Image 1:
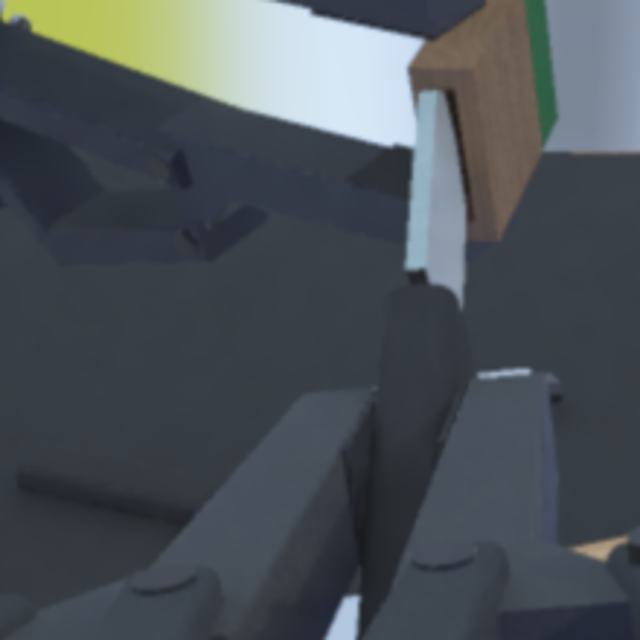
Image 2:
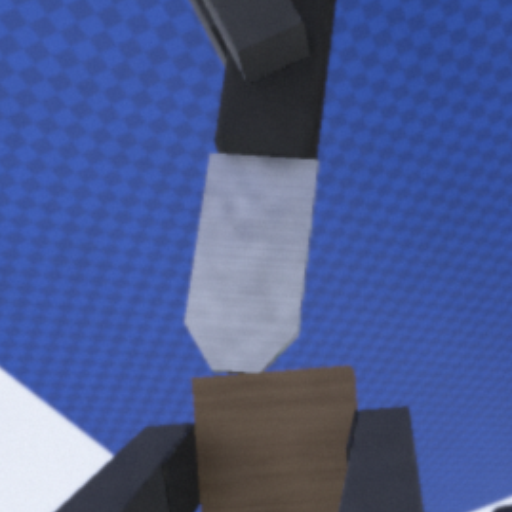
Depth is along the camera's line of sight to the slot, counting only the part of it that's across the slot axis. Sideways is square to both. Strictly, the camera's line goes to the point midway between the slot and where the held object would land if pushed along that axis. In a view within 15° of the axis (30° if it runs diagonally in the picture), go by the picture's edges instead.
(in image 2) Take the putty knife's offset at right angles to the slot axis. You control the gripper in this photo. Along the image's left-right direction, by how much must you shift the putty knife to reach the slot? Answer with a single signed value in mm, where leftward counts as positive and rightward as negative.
-6.6 mm
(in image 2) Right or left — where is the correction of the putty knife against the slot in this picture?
Right
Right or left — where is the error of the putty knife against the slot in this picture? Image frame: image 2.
Left
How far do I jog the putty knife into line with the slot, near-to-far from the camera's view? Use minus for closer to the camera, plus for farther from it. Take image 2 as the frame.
-1.2 mm
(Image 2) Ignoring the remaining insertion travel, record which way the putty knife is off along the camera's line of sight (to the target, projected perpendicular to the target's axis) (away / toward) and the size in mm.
Away, 1.2 mm
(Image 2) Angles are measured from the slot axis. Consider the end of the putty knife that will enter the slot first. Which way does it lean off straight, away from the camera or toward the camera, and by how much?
Toward the camera, 12°
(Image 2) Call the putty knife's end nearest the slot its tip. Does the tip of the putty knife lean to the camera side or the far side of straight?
It leans to the camera side, by 12°.
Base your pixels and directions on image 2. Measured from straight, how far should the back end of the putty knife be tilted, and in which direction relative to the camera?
12°, toward the camera
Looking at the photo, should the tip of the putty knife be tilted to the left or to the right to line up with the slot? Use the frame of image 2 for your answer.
To the right.
